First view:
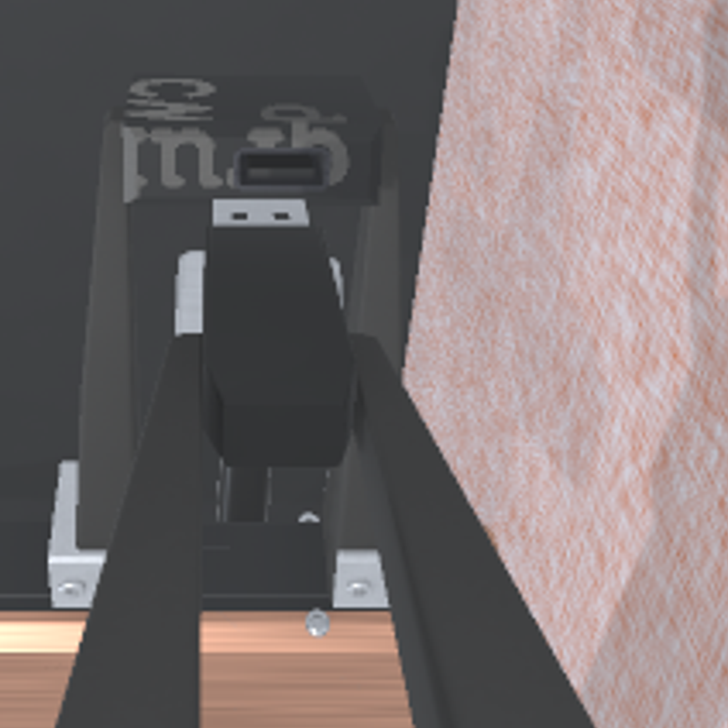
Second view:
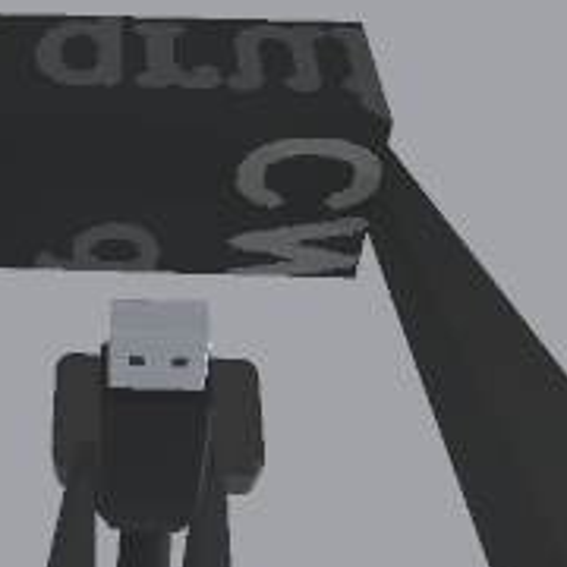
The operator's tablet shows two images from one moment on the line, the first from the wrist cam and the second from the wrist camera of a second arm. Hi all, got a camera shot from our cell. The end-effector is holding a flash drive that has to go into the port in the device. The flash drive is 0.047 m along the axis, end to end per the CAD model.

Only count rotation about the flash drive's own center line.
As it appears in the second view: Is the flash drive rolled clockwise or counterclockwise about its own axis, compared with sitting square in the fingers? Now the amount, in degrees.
0°

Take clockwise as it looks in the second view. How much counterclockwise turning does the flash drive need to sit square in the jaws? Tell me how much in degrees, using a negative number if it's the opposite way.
0

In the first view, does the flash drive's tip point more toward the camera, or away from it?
away

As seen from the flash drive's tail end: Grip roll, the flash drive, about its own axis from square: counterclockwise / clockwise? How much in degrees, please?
0°
